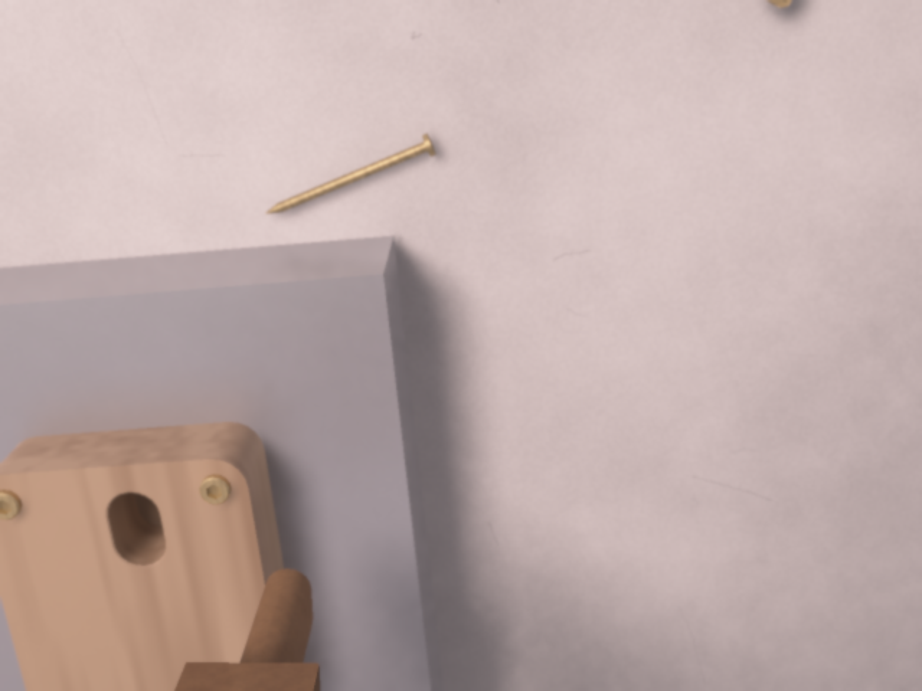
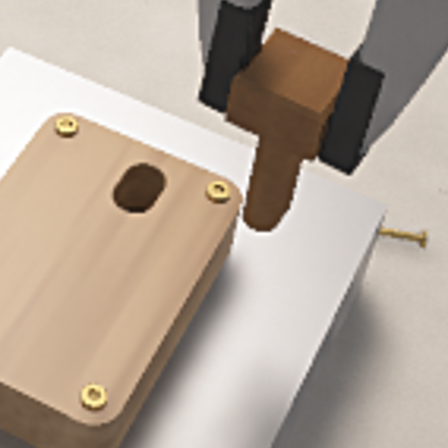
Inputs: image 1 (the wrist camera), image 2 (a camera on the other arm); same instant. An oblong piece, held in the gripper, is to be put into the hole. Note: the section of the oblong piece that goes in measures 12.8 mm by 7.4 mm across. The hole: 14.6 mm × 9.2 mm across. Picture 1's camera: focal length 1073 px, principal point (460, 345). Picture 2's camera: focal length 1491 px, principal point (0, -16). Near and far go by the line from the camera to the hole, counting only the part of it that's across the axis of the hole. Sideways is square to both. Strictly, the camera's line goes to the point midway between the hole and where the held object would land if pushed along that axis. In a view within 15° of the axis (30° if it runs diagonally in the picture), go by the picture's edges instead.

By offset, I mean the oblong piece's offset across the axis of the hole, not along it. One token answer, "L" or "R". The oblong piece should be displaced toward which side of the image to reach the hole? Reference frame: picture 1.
L
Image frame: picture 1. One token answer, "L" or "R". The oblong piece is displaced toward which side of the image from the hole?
R
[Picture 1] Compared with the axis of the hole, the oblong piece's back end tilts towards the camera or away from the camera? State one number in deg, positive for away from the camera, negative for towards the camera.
0
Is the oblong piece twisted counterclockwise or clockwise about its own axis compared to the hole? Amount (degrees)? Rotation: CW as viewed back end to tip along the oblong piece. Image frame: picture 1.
5° clockwise
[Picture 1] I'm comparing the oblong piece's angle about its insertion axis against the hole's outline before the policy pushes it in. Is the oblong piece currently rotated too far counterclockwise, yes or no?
No.
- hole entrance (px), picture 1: (136, 530)
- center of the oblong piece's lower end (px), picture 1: (289, 603)
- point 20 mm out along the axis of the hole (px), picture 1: (99, 594)
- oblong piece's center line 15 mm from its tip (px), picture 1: (273, 660)
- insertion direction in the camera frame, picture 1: [0.01, -0.34, 0.94]
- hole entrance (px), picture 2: (139, 187)
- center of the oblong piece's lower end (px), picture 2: (266, 209)
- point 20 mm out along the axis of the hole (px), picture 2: (149, 124)
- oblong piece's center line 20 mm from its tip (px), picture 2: (282, 140)
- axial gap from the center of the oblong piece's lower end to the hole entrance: 0.017 m
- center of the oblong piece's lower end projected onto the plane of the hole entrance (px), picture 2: (253, 262)
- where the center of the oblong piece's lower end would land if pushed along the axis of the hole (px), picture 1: (304, 548)
